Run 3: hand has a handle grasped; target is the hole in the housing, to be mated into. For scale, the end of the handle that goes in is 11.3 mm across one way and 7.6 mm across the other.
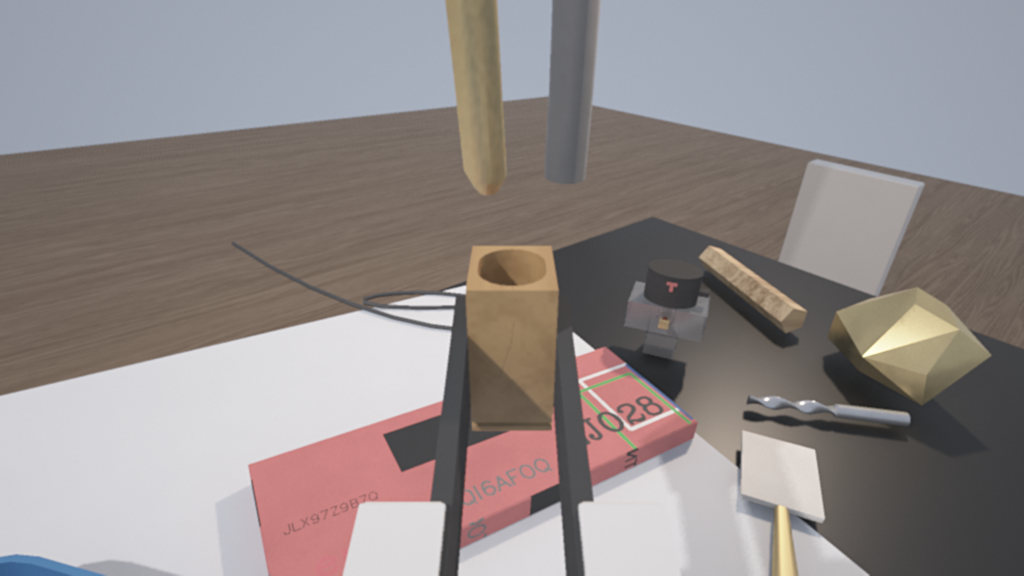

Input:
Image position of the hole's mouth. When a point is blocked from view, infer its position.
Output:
(511, 266)

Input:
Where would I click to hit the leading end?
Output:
(486, 187)

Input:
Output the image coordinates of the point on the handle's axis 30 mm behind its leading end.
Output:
(474, 46)

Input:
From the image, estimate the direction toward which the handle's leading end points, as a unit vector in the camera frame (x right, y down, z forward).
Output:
[0.04, 0.75, 0.66]

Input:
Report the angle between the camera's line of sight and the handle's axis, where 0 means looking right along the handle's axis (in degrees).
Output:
59 degrees

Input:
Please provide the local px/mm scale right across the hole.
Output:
4.4

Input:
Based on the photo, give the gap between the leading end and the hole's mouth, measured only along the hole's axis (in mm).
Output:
16.6 mm

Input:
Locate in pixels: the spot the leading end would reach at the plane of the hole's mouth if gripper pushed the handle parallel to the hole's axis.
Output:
(488, 255)

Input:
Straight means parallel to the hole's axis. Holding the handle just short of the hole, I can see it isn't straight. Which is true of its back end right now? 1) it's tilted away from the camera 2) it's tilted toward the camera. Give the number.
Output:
2

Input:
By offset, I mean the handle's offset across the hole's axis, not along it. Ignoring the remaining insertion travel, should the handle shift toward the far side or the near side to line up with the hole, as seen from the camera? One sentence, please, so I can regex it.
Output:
It should shift toward the near side.

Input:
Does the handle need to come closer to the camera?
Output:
Yes.

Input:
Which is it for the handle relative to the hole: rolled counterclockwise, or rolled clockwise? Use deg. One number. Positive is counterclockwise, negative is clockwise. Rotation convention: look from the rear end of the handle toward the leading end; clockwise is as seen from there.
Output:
30

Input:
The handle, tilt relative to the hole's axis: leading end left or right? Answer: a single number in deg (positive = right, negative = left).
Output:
3

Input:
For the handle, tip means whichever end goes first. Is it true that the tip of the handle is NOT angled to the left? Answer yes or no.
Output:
yes

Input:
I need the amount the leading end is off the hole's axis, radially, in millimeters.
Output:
8.1 mm

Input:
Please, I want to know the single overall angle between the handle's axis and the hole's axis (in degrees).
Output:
14 degrees
